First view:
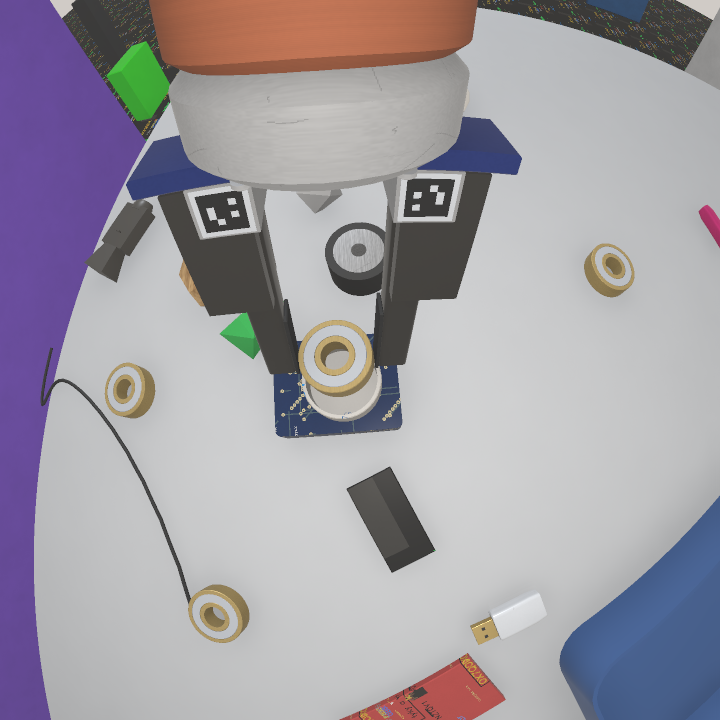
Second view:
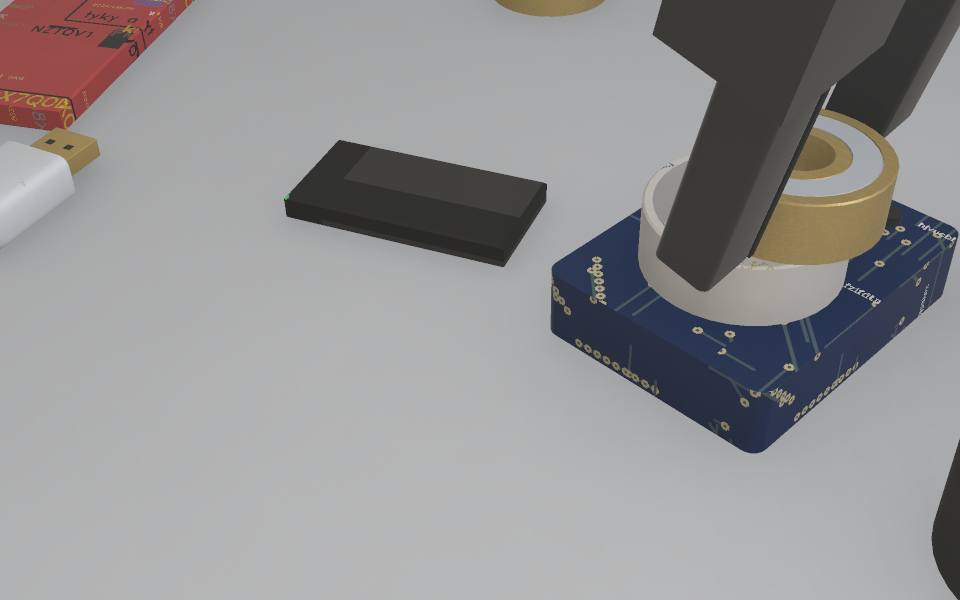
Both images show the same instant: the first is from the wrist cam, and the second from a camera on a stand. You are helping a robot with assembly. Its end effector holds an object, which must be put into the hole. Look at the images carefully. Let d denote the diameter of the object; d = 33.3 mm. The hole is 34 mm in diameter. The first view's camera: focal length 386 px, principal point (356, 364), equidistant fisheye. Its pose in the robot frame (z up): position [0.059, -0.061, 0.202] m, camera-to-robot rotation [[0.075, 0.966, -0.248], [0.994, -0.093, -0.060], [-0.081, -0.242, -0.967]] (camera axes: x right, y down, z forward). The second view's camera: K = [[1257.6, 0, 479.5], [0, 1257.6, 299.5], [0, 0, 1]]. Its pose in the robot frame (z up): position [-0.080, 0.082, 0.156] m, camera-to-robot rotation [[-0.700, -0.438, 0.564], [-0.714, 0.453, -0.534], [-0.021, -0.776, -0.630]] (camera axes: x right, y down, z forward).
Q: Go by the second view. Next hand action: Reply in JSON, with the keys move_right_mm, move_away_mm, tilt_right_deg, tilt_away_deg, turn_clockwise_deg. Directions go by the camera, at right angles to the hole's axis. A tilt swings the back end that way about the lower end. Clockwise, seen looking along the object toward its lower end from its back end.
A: {"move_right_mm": -6.7, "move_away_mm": 3.7, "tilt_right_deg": -1, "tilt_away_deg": -2, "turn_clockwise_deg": 0}
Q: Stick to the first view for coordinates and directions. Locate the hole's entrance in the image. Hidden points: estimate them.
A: (341, 378)
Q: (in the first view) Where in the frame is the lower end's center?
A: (338, 361)
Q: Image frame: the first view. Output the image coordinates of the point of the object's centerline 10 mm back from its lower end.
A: (335, 356)
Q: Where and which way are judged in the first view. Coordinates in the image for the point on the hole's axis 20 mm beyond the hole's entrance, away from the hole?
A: (335, 368)
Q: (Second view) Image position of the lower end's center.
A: (786, 209)
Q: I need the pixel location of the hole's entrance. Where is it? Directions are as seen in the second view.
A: (748, 203)
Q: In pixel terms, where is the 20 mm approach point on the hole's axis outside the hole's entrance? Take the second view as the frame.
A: (761, 105)
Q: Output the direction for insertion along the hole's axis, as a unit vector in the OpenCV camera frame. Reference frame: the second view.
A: [0.02, 0.78, 0.63]
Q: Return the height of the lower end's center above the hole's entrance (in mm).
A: 2.4
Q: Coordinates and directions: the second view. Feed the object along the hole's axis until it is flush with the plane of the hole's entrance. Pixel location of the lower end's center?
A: (784, 220)
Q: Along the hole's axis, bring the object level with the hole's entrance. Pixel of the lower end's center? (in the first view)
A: (339, 363)
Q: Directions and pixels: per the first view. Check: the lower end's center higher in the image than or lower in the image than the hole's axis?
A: Higher
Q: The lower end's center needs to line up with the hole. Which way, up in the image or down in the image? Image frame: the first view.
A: Down
